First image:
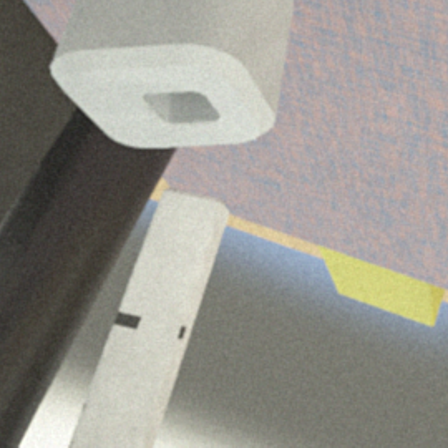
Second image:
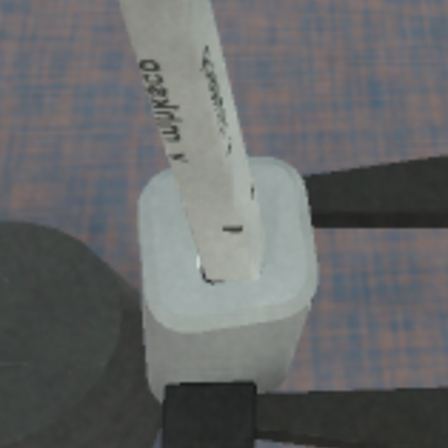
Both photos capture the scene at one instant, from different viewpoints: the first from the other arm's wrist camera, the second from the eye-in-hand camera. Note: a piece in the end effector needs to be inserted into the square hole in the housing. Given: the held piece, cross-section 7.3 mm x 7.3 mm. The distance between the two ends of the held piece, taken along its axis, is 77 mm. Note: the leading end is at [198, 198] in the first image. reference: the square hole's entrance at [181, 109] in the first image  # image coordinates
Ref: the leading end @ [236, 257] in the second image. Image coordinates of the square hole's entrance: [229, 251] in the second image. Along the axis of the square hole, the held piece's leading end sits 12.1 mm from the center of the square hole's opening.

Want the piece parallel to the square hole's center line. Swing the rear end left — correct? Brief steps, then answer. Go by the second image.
Leading end at [236, 257]
50 mm back along its center line: [172, 25]
If it were straight, that would be at [259, 103]
The difference has a component of 99.8 px left
At about 9.84 px/mm, that's 99.8 / 9.84 = 10.1 mm
Its rear end leans asin(10.1 / 50) = 12° that way, so its leading end points right
Final answer: no
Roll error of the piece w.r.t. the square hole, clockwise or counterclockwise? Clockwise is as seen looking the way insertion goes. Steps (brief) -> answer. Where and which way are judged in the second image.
Across its leading end, its midline runs from [212, 257] to [260, 258]
Matched to the square hole, that would run from [212, 262] to [260, 253]
So it's rolled about 15° clockwise
Final answer: clockwise
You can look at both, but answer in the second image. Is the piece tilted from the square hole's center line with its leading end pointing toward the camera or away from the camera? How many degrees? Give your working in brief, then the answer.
Leading end at [236, 257]
50 mm back along its center line: [172, 25]
If it were straight, that would be at [259, 103]
The difference has a component of 73.5 px away from the camera
At about 8.7 px/mm, that's 73.5 / 8.7 = 8.4 mm
Its rear end leans asin(8.4 / 50) = 10° that way, so its leading end points toward the camera
Final answer: toward, 10°
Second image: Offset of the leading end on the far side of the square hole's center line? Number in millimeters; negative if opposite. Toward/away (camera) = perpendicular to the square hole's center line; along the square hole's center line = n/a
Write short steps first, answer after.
The second image: leading end at [236, 257], square hole at [229, 251]
The first image: leading end at [198, 198], square hole at [181, 109]
Let g be the gap along the axis, d the offset away from the second image's camera, and s the offset to the right in the second image
s ≈ 1.0 mm
In the second image it looks -0.7 mm out along the axis: 0.31 g + 0.95 d - 0.01 s = -0.7
In the first image it looks 9.8 mm out along the axis: 0.89 g + 0.11 d - 0.44 s = 9.8
Solving: g = 12.1 mm, d = -4.7 mm
Final answer: -4.7
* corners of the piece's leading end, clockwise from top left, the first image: [167, 187], [221, 199], [227, 208], [177, 197]
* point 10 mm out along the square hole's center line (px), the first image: [163, 183]
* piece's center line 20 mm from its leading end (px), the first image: [133, 386]
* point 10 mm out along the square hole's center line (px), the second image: [232, 228]
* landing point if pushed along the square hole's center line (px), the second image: [232, 284]
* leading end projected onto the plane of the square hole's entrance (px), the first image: [218, 108]
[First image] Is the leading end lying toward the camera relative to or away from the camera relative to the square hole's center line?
toward
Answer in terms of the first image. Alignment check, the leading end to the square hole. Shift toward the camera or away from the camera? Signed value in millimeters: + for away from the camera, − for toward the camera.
2.0
